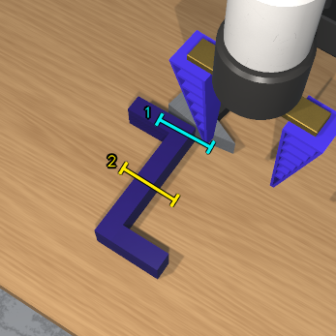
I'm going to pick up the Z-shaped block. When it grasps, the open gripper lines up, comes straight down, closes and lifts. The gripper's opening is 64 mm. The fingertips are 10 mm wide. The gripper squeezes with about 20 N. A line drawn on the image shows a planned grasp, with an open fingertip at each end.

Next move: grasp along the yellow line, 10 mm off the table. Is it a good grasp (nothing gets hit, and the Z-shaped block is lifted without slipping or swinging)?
Yes
